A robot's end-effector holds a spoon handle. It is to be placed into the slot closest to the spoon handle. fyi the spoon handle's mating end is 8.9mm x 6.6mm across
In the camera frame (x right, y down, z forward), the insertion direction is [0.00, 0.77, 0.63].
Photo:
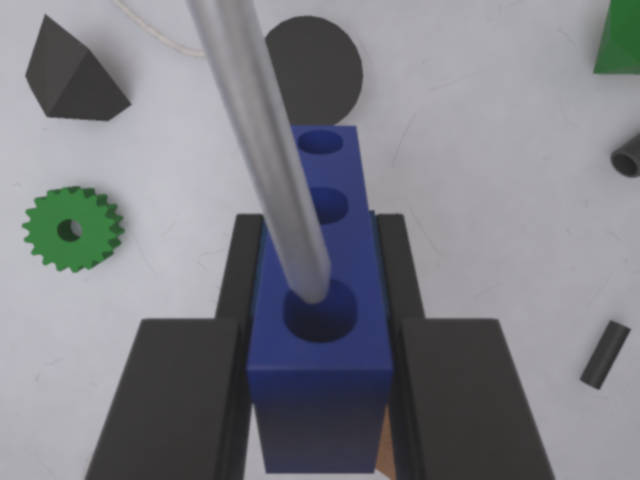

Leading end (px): x=316, y=292
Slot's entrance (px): x=320, y=307
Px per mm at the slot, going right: 5.9
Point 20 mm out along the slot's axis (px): x=320, y=211
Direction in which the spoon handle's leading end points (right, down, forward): [0.25, 0.83, 0.50]
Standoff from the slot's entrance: 1.5 mm
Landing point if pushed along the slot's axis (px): x=316, y=298
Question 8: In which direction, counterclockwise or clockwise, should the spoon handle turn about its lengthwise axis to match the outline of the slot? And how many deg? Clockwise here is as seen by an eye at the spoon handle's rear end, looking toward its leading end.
12° counterclockwise
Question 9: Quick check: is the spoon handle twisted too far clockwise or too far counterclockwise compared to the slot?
clockwise
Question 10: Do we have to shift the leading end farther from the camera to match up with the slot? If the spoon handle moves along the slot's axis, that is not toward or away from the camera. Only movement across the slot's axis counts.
No
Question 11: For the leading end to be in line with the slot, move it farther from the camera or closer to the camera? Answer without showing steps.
Closer
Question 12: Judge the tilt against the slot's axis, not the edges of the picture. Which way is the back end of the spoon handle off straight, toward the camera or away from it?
Away from the camera, by 8°.
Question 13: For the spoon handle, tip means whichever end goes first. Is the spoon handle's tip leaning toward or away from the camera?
It's leaning toward the camera.
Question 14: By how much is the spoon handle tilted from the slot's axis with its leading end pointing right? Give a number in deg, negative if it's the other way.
14
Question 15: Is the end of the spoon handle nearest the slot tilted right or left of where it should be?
right
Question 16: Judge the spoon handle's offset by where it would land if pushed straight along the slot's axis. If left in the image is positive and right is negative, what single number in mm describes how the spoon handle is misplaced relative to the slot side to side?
+0.7 mm
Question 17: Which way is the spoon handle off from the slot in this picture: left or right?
left
